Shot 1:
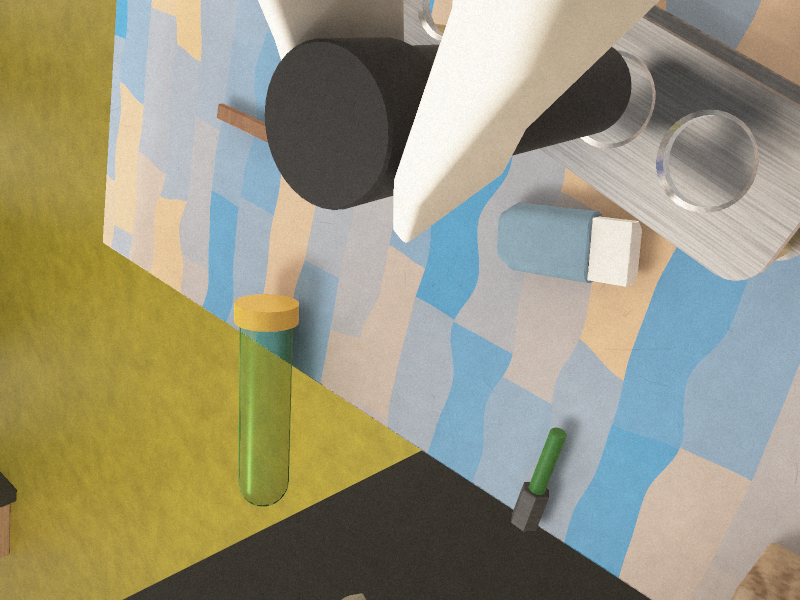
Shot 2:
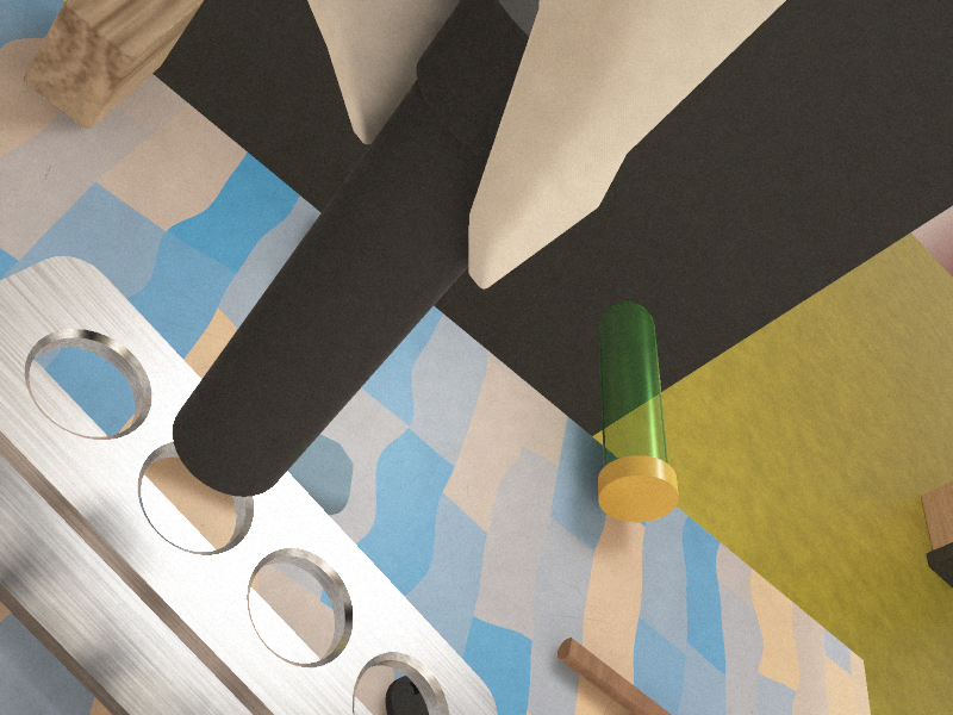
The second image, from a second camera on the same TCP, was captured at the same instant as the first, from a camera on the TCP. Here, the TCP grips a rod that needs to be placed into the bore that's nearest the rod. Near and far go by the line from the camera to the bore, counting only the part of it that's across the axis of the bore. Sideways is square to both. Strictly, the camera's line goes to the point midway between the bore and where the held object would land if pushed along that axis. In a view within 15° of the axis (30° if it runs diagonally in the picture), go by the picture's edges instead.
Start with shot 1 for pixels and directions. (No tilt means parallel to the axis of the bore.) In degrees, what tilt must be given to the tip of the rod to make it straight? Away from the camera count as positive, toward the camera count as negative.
-4.6°
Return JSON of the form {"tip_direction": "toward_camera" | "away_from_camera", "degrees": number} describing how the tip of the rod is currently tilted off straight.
{"tip_direction": "away_from_camera", "degrees": 4.6}
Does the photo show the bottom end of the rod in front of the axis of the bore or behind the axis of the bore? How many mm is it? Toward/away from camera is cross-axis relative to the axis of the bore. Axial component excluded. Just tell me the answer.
in front, 5.1 mm
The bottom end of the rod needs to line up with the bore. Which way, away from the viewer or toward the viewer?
away
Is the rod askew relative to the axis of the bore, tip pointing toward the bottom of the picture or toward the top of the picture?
up
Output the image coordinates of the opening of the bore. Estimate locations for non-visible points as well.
(609,100)
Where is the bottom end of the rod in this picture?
(586,88)
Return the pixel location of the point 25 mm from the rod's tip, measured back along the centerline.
(543,94)
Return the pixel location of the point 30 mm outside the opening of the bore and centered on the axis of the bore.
(557,97)
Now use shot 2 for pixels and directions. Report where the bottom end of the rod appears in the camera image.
(230,444)
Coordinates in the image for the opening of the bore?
(198,496)
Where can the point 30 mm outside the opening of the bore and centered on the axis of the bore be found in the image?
(270,432)
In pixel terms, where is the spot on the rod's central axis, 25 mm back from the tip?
(290,369)
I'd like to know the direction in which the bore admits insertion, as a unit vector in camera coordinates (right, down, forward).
[-0.64, 0.50, 0.58]
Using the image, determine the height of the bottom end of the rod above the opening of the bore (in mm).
24.4 mm
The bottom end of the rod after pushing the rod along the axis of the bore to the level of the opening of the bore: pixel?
(173,497)
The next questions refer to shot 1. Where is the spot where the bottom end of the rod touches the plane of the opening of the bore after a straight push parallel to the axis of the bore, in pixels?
(627,90)
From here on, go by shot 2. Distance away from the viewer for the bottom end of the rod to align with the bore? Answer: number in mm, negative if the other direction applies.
4.7
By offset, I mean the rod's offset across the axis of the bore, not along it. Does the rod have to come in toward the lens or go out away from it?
out
